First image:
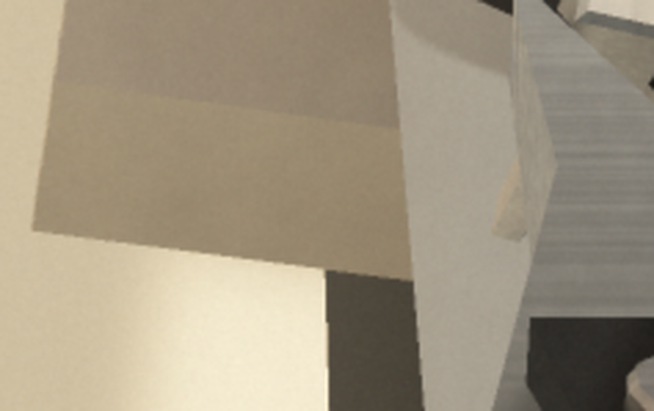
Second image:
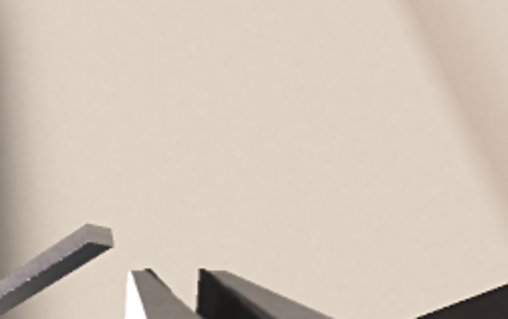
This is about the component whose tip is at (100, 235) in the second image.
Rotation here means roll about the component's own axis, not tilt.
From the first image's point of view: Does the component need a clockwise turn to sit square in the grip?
No

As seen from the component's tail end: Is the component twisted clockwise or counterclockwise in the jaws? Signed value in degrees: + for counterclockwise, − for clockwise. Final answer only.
-15
